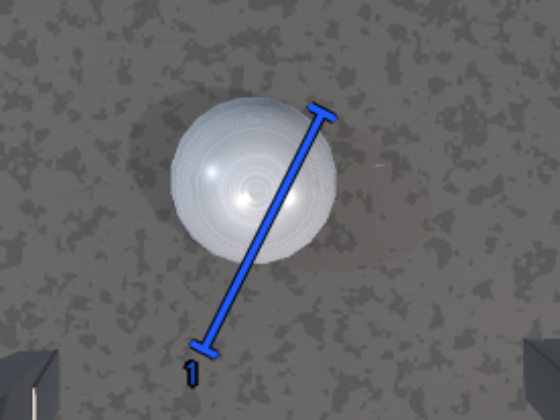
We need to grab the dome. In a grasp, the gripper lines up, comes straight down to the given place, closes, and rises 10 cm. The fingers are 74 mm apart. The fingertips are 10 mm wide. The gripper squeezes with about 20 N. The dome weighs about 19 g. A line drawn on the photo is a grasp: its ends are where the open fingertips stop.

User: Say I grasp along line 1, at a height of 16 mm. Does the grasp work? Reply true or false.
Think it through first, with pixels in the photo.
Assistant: Open fingertips: (204, 349) and (322, 112)
Way in: clear.
The fingers overlap it by 9 mm from their tips.
They meet a corner or a slope.
That's too steep for friction to hold.
Answer: false
